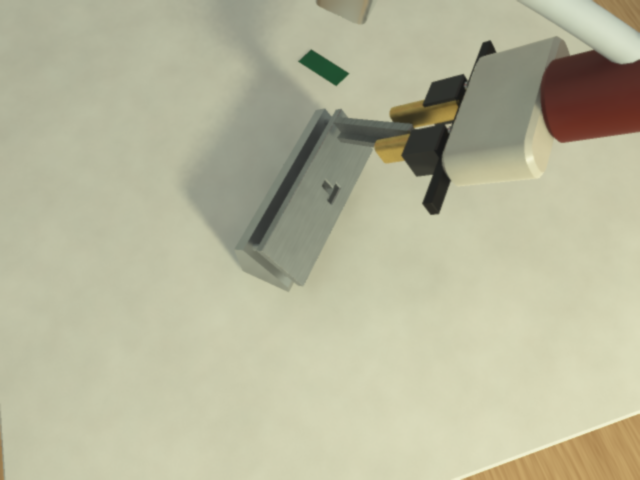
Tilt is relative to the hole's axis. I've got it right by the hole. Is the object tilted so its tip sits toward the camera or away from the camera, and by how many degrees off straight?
Tip away from the camera, 10°
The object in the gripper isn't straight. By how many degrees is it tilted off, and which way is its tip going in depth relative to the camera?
10°, tip away from the camera
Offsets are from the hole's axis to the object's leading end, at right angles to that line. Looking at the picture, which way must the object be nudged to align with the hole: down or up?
Down
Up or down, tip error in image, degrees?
Up 10°
